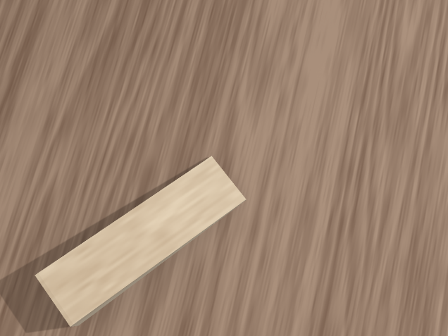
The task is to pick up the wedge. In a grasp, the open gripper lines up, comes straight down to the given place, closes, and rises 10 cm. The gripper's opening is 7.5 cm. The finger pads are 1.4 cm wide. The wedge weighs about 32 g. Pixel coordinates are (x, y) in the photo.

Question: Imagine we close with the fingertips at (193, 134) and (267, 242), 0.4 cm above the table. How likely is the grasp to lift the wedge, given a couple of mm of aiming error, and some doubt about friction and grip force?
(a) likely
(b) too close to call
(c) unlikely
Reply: b
